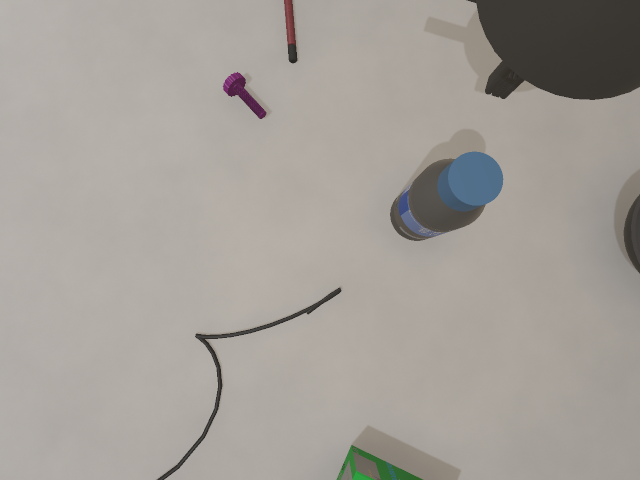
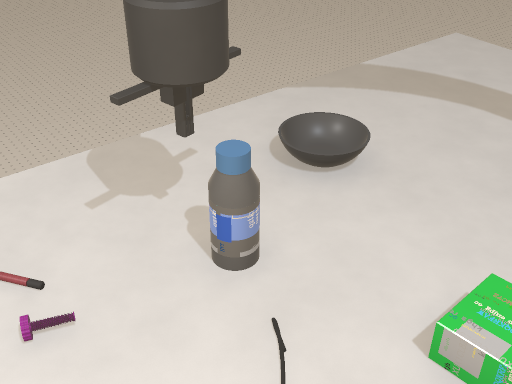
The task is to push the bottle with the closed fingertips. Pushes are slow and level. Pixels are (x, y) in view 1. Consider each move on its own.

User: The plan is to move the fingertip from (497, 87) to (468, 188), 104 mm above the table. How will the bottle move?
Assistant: It starts to tip over.

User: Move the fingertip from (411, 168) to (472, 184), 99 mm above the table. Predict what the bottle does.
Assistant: It starts to tip over.
